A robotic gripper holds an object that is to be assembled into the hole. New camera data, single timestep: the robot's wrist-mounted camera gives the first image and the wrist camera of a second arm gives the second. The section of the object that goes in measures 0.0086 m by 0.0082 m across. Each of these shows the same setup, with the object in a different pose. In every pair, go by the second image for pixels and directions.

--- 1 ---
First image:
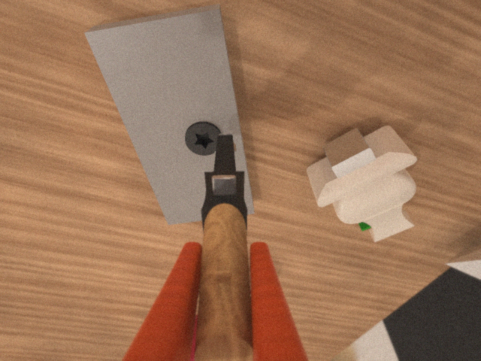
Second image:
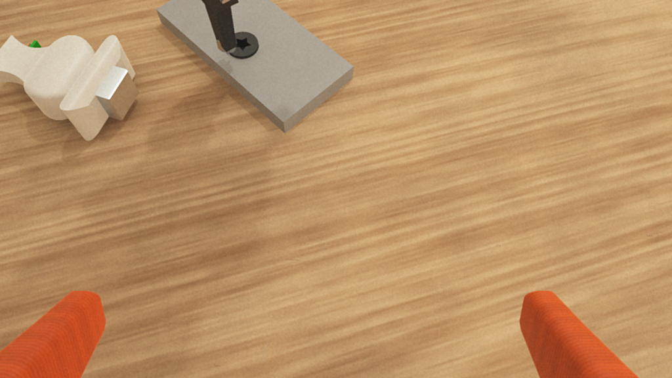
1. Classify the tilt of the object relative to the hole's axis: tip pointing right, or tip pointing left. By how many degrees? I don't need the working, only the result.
0 deg
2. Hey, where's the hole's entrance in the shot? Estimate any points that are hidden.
x=242, y=43

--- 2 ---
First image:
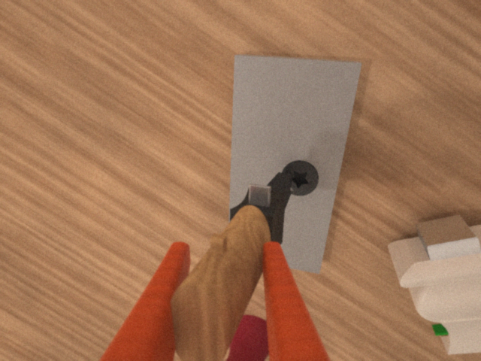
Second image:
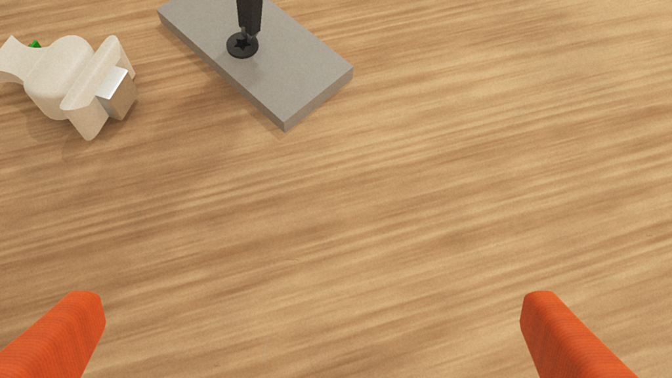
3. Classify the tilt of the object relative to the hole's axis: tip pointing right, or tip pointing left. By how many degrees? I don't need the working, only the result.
7 deg left
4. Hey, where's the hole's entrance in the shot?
x=242, y=43

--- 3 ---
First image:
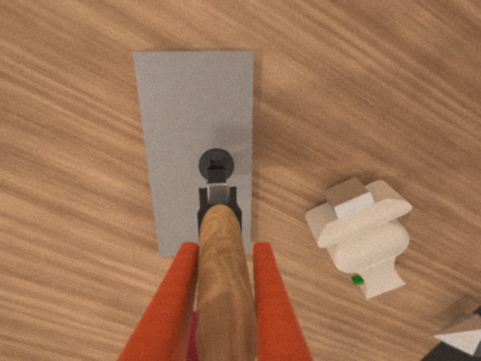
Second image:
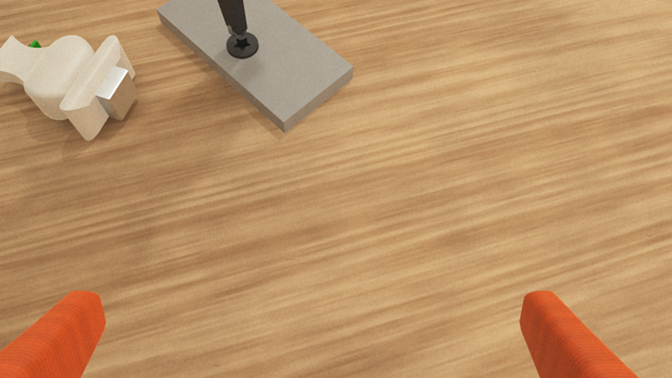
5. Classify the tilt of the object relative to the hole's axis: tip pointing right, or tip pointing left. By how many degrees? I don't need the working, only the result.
2 deg right
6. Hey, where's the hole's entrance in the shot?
x=242, y=43

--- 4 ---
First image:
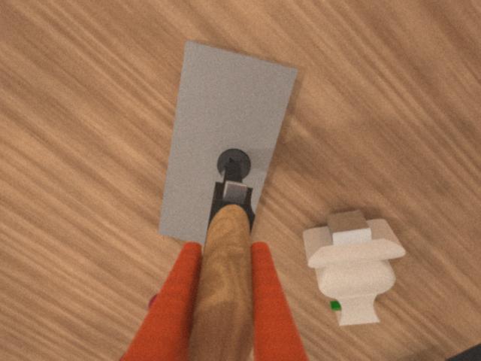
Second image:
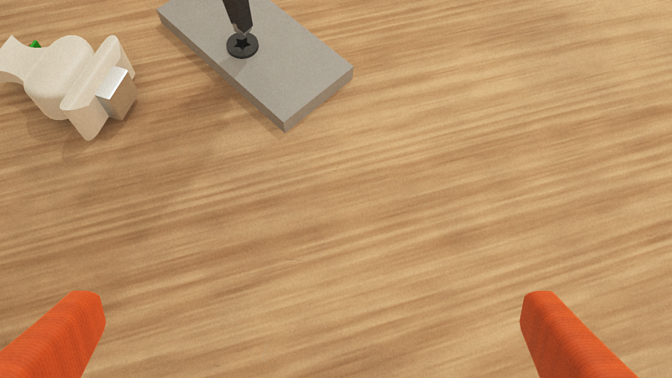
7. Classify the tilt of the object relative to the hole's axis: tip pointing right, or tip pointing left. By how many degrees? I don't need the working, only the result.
3 deg right
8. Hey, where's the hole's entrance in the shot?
x=242, y=43
